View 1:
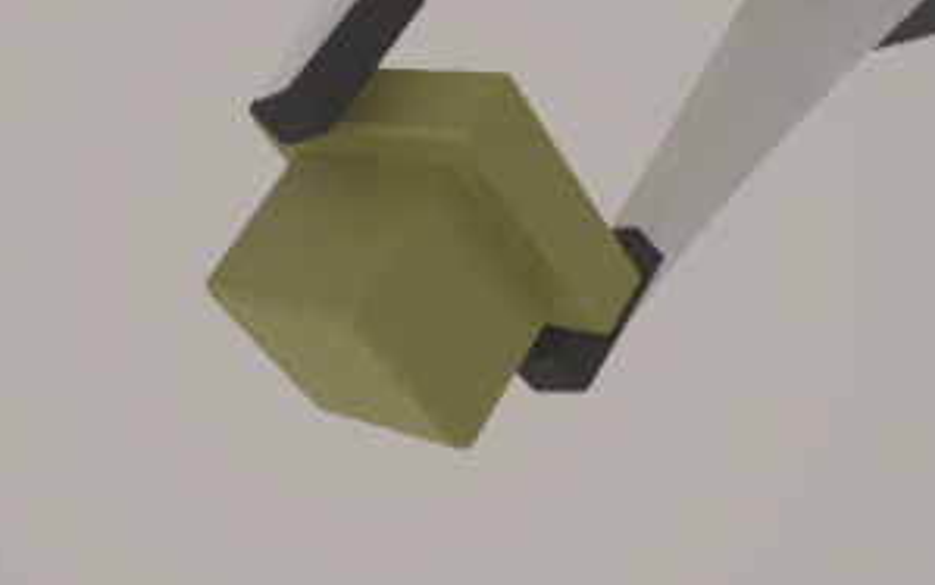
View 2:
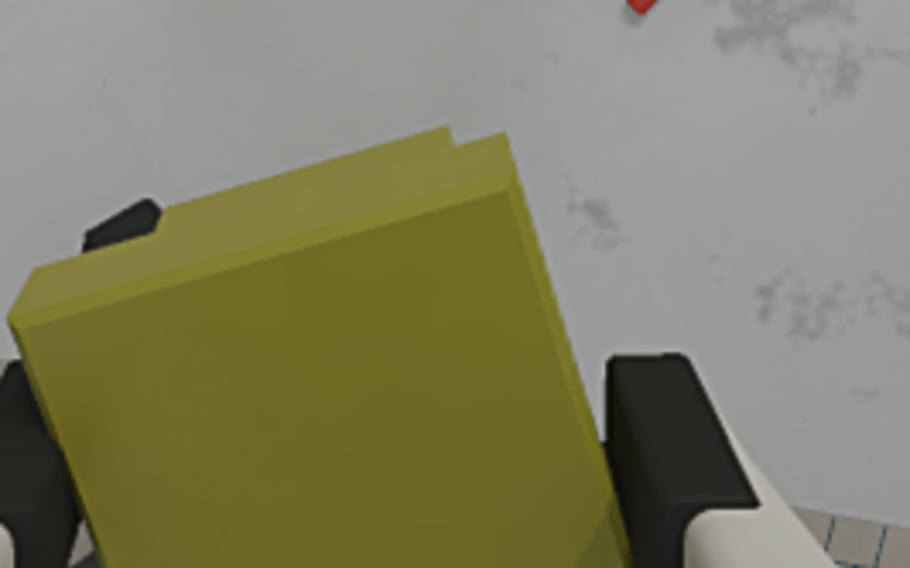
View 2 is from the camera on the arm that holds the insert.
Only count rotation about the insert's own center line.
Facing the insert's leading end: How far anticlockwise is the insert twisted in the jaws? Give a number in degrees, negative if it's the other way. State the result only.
-17
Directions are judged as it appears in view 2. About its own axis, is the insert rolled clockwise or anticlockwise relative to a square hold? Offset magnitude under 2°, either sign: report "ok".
Anticlockwise
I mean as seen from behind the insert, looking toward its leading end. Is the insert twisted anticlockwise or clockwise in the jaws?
Anticlockwise
